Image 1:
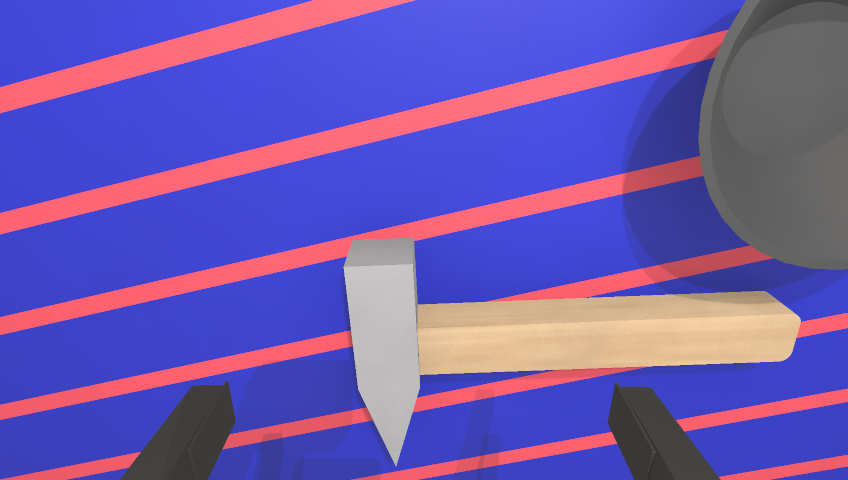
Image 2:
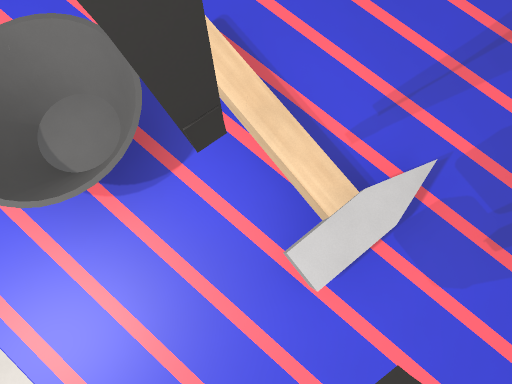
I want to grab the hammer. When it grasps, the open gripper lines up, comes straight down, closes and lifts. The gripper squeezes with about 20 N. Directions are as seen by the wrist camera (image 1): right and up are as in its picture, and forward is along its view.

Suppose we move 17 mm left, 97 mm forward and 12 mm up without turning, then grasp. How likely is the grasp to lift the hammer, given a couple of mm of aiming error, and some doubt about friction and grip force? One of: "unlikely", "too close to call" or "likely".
likely

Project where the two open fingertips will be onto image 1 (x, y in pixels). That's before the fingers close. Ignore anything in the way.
(281, 299) and (486, 300)

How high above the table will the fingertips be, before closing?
15 mm

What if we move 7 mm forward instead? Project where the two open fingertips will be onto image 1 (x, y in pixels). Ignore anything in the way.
(244, 391) and (599, 392)

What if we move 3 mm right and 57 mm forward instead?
(305, 347) and (558, 348)

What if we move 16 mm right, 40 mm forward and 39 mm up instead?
(334, 234) and (615, 235)

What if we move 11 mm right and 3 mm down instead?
(278, 414) and (656, 416)

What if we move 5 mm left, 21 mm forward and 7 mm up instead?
(242, 349) and (563, 350)

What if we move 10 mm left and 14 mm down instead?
(188, 460) and (567, 461)
